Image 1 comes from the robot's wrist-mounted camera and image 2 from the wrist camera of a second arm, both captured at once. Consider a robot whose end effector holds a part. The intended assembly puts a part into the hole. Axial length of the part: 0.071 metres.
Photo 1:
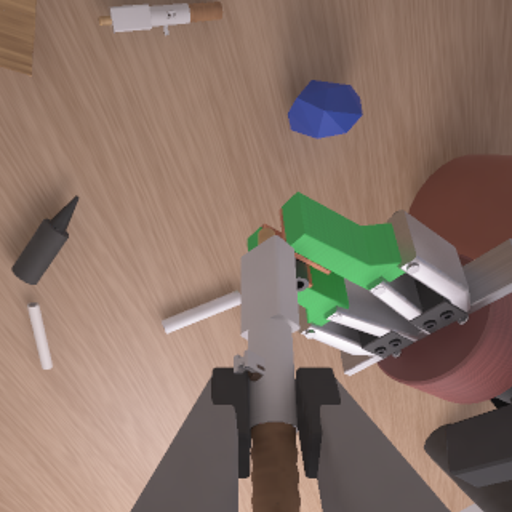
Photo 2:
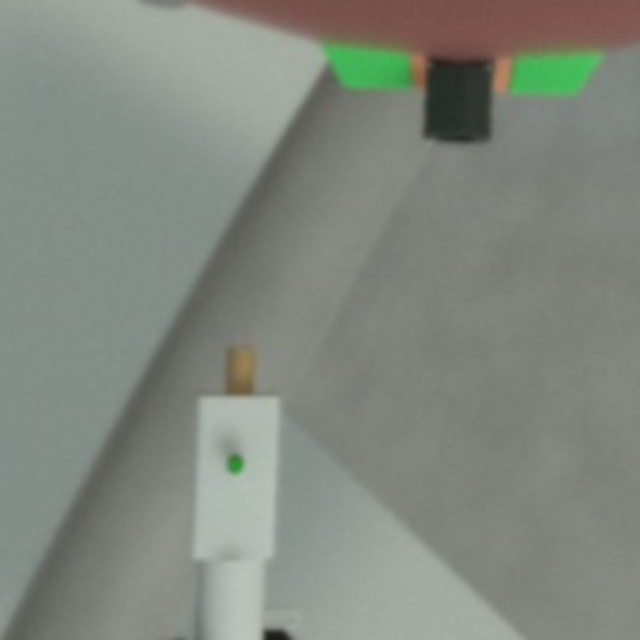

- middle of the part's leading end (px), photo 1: [266, 233]
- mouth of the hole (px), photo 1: [297, 285]
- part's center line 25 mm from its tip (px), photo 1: [269, 319]
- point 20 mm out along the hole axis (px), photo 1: [303, 332]
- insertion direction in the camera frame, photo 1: [-0.03, -0.88, 0.48]
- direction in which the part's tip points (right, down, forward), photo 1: [0.00, -0.88, 0.47]
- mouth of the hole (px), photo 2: [456, 138]
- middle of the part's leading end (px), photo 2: [240, 347]
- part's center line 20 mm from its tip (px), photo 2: [234, 493]
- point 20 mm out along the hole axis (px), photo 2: [449, 319]
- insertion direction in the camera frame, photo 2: [0.04, -0.99, 0.16]
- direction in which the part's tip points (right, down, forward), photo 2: [0.02, -0.99, 0.14]
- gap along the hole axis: 24 mm
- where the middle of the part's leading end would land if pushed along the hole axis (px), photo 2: [252, 175]
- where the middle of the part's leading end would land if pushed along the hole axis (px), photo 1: [261, 165]

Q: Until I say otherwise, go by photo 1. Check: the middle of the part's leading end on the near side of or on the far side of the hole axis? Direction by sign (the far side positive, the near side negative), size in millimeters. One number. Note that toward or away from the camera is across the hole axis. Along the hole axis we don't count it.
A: -50

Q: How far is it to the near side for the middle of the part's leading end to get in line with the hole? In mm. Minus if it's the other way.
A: -50

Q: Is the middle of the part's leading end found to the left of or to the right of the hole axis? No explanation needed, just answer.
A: left

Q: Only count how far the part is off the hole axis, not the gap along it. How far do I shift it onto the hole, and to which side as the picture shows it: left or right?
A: 7 mm to the right

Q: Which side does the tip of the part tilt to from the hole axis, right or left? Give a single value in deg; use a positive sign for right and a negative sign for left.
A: 2

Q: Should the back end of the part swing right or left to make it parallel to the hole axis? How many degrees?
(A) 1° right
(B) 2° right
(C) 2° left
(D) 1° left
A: B

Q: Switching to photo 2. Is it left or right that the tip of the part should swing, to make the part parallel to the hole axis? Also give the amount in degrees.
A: 1° right
